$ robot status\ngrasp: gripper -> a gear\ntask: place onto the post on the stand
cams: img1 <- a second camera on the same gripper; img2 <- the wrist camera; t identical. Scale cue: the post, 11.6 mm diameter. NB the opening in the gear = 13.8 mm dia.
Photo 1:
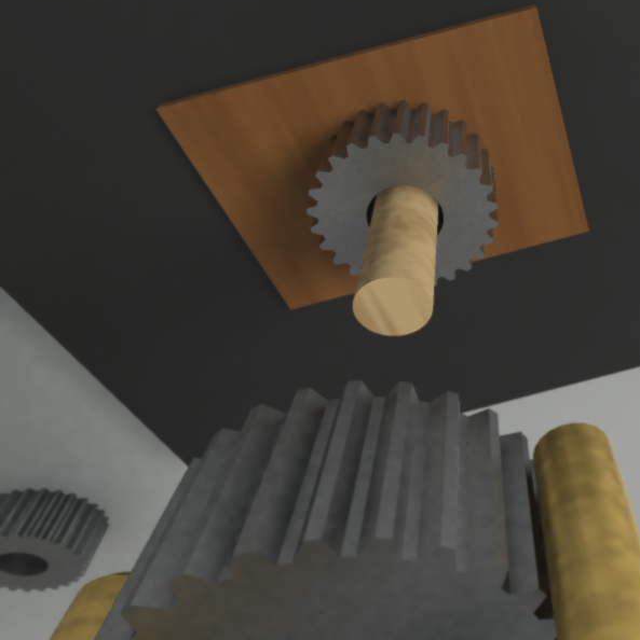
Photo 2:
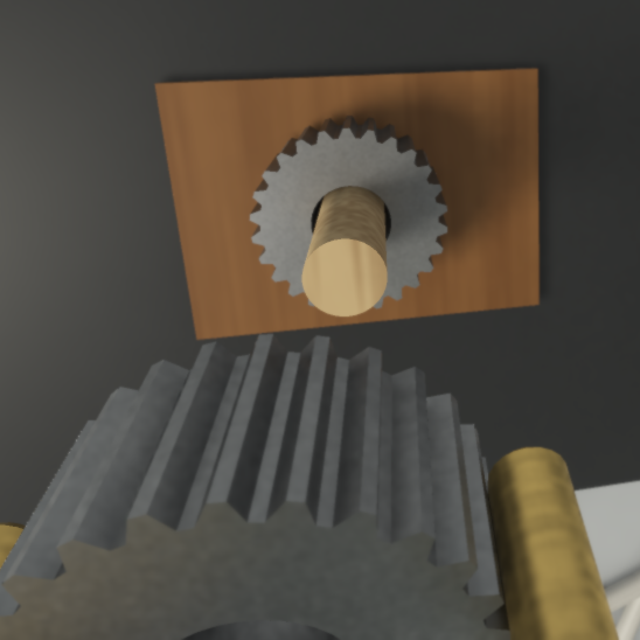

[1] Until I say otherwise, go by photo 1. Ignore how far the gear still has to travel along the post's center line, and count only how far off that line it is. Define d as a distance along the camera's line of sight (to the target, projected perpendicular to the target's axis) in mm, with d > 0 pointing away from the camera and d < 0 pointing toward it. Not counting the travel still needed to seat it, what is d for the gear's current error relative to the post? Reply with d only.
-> -5.5

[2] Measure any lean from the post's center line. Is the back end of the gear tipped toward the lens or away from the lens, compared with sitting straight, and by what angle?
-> Toward the lens, 9°

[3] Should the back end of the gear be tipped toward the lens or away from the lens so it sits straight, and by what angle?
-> Away from the lens, 9°
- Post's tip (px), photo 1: (393, 307)
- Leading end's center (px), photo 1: (375, 525)
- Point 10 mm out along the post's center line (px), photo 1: (386, 357)
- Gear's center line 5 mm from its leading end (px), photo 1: (366, 576)
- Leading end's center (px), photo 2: (289, 497)
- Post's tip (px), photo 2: (345, 278)
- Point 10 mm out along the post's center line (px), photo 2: (341, 309)
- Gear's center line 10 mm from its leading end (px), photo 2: (268, 616)
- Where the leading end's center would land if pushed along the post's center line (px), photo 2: (323, 310)
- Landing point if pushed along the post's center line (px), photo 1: (404, 279)
